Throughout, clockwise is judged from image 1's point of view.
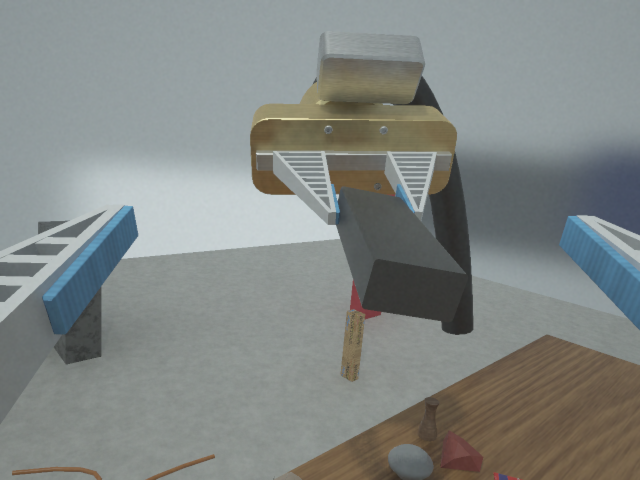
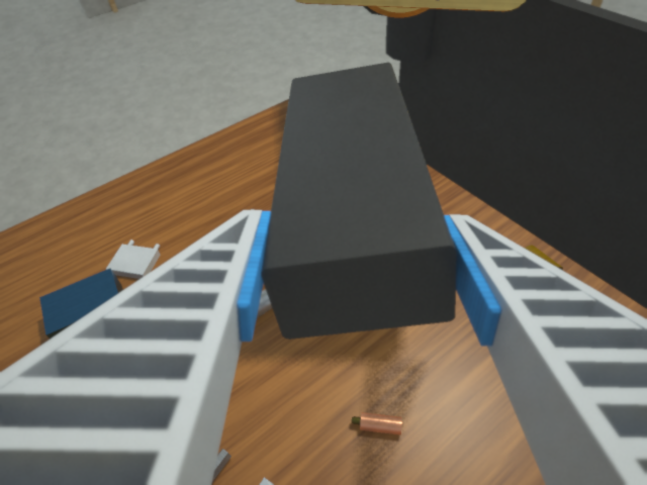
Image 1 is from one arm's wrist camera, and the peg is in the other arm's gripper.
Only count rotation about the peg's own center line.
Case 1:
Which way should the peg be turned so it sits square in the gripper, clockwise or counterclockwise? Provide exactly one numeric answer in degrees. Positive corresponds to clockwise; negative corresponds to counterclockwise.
-11
